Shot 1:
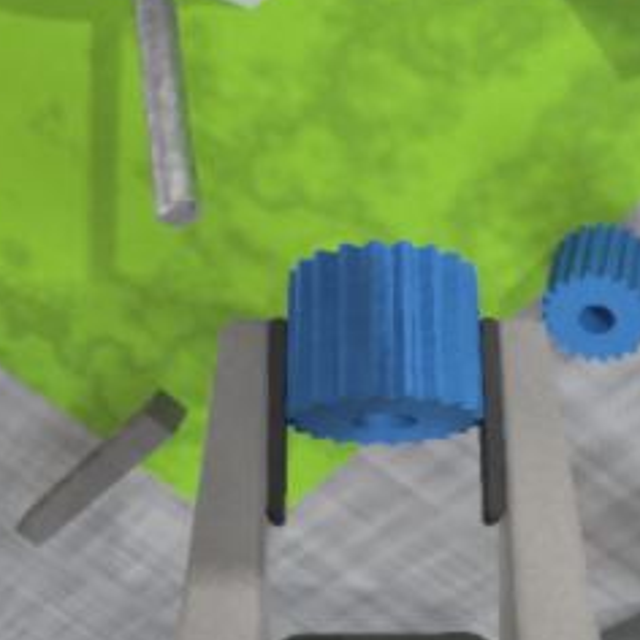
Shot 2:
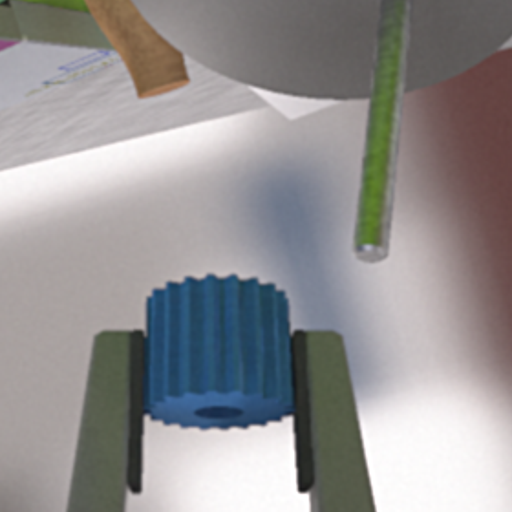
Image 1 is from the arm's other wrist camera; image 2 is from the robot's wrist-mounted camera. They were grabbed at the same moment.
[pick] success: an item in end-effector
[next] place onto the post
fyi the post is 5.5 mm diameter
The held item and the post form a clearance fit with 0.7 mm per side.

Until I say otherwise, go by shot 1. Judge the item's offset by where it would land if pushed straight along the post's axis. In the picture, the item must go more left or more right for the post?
More left
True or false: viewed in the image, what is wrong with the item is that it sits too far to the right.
True
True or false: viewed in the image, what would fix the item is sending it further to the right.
False
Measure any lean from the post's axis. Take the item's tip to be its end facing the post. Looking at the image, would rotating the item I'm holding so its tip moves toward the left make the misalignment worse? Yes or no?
No
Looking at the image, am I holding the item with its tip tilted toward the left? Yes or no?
No
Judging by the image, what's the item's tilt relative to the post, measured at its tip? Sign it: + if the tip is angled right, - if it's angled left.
10°
